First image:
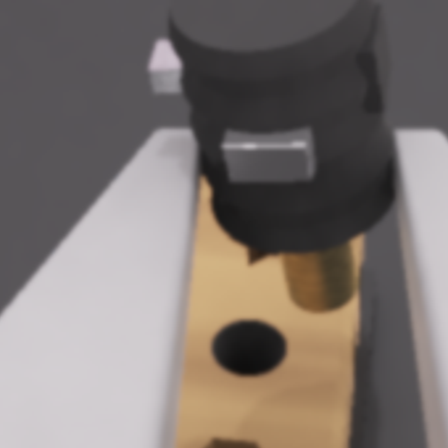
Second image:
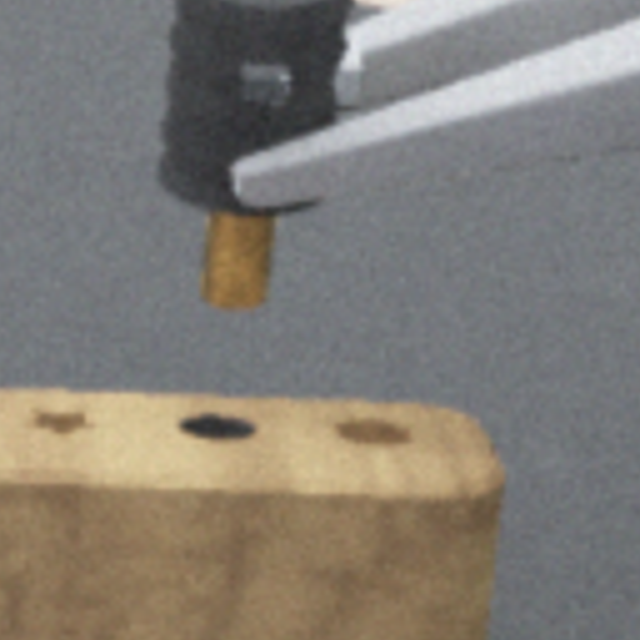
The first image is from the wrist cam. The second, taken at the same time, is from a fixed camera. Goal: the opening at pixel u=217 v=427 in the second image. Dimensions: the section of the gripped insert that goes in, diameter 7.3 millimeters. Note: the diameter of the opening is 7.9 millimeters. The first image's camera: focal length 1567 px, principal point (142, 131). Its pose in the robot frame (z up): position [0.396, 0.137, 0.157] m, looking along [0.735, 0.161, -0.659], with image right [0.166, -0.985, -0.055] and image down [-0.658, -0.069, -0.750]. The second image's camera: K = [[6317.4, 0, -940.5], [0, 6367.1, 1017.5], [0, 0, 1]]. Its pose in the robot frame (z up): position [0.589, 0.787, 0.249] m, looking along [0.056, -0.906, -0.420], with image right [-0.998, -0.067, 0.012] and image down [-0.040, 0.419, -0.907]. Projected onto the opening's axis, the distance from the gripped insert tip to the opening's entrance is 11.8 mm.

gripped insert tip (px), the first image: (323, 288)
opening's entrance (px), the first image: (249, 347)
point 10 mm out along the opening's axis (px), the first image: (248, 284)
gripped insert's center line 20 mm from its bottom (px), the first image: (294, 139)
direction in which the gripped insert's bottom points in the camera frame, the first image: [0.21, 0.76, 0.61]
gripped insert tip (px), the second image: (234, 295)
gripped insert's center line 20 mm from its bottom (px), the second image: (250, 122)
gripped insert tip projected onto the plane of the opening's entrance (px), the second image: (223, 402)
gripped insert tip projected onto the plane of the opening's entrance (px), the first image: (321, 364)
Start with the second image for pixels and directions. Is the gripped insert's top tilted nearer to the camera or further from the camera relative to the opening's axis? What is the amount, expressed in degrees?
9 deg nearer
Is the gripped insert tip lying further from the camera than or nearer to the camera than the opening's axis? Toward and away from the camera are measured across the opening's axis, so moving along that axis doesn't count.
further
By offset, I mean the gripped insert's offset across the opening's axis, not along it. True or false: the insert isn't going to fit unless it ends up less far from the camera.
True
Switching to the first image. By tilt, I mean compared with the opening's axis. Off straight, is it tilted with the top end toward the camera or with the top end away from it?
Top away
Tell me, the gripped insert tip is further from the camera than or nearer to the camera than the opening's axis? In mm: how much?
2.2 mm nearer
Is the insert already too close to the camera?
Yes
